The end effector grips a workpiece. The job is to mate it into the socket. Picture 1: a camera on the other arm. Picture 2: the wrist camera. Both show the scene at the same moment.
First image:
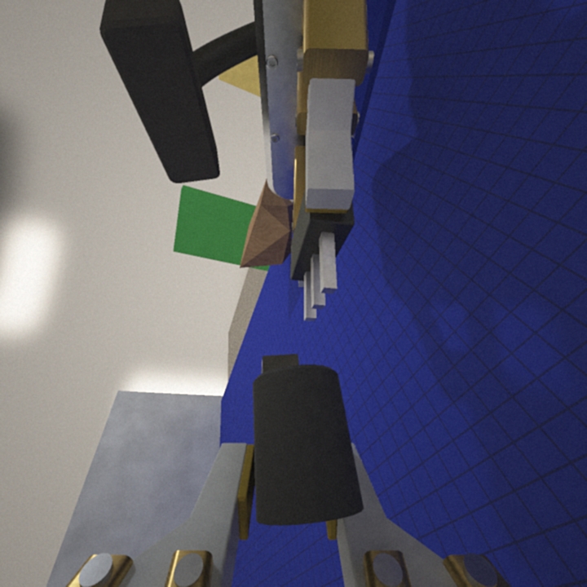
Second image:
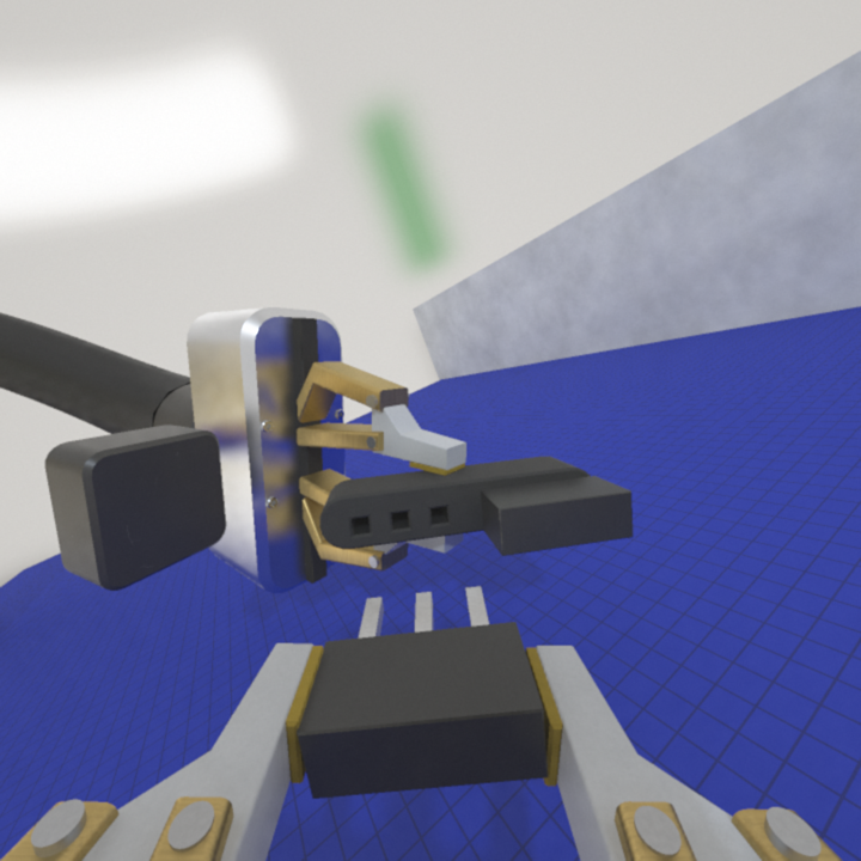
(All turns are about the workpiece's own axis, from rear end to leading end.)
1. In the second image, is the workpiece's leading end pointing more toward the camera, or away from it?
away
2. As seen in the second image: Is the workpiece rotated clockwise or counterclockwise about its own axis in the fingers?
counterclockwise
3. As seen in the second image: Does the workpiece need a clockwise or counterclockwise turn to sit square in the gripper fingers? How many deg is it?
7° clockwise
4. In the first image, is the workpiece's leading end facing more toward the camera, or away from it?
toward
